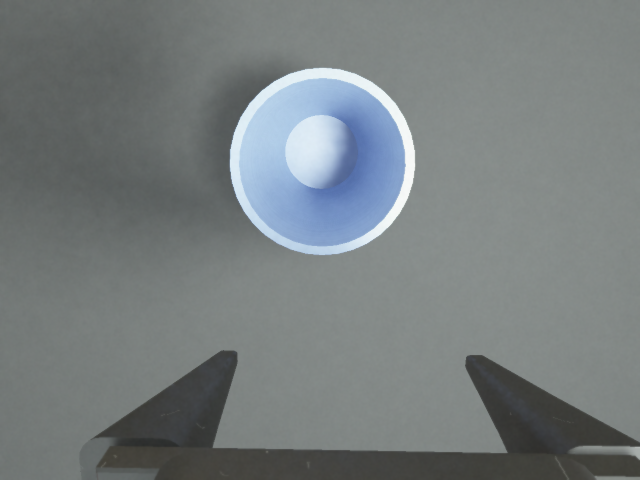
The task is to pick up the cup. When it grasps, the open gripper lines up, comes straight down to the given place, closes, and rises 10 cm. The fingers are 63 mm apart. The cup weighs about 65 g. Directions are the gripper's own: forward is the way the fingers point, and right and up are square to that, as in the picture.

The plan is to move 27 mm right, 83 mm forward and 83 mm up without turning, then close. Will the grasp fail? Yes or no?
Yes

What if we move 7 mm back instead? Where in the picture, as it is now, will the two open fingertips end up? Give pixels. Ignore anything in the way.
[232, 370] and [473, 375]

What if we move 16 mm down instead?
[238, 407] and [460, 411]
